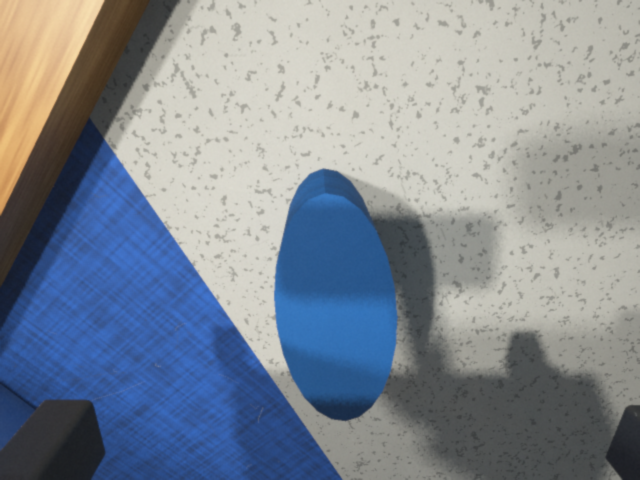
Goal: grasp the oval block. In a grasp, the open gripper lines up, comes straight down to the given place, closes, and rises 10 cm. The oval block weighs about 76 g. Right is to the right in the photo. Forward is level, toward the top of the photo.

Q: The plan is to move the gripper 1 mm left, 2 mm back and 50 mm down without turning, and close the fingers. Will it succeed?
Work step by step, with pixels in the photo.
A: Open fingertips: (177, 306) and (501, 311)
Their height above the table: 28 mm
Way in: clear.
The fingers overlap it by 6 mm from their tips.
Width at the pads: 38 mm
Once gripped, the pads press on it head-on.
Weight: about 76 g
Center of mass: (334, 294), 1 mm horizontally from the middle of where it's gripped
The pads can hold that.
Answer: Yes
